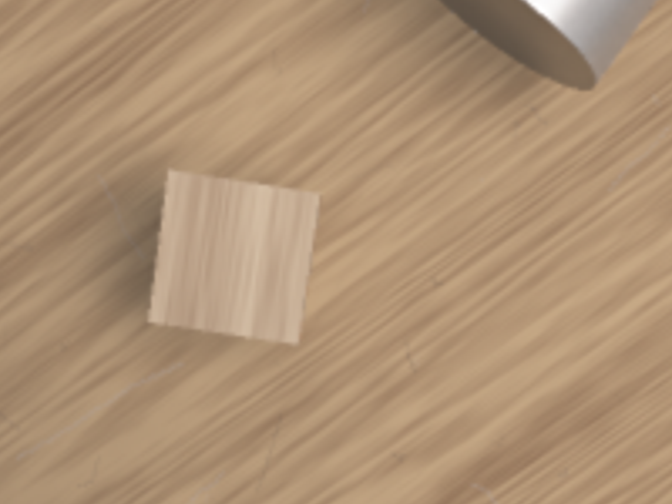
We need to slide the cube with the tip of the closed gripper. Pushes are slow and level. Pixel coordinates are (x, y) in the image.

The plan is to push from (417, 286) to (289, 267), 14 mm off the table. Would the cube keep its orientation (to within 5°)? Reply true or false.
true
